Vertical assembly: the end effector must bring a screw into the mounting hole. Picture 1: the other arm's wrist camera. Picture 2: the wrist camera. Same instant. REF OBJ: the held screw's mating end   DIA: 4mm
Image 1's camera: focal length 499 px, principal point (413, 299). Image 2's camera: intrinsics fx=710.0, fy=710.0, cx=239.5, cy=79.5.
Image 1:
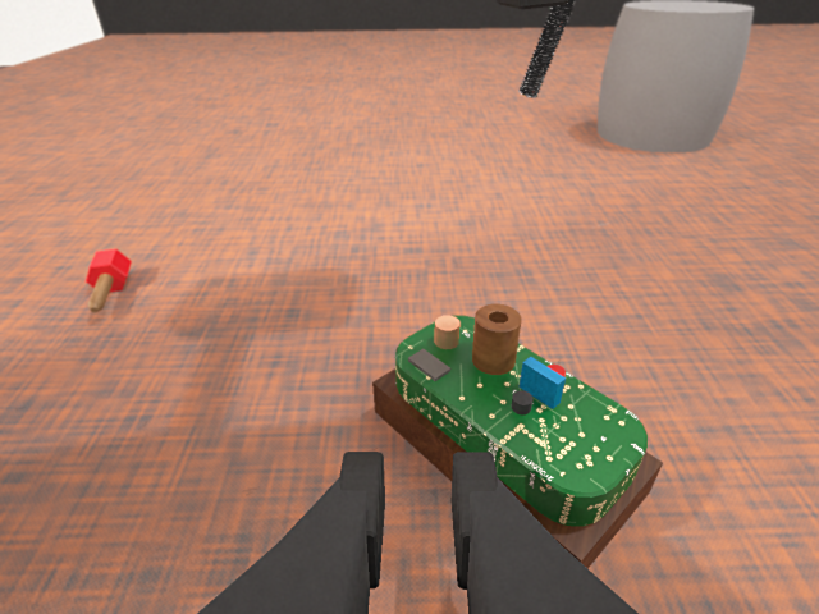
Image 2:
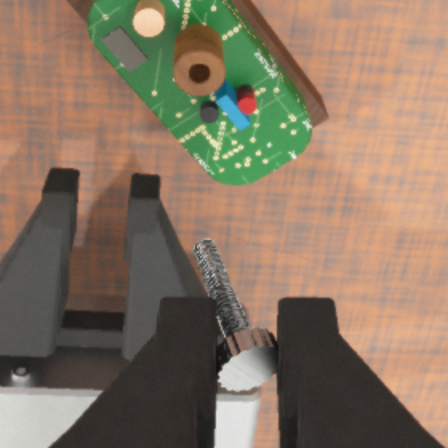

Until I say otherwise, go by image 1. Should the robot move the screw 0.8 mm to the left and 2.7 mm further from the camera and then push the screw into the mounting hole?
No. Tilt the screw's rear end 16° to the left, pivoting on its leading end. Then make that move, and guide it straight in.
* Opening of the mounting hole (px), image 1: (498, 316)
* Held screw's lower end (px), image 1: (527, 94)
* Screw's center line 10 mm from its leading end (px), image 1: (549, 39)
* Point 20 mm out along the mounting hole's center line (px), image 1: (505, 250)
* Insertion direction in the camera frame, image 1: [0.01, 0.81, 0.58]
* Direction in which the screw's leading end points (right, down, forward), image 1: [-0.26, 0.74, 0.62]
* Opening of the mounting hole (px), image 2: (199, 74)
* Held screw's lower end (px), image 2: (203, 246)
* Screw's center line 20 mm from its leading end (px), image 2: (242, 347)
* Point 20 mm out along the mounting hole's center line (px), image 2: (200, 118)
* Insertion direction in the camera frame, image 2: [-0.06, -0.47, 0.88]
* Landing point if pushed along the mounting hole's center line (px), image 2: (199, 84)
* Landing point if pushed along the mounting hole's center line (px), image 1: (500, 323)

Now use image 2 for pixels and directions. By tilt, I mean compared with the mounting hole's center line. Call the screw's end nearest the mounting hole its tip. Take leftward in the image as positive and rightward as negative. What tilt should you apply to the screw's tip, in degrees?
-15°

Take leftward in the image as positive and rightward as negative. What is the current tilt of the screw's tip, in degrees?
15°

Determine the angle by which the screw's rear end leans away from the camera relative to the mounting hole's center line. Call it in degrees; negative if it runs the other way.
6
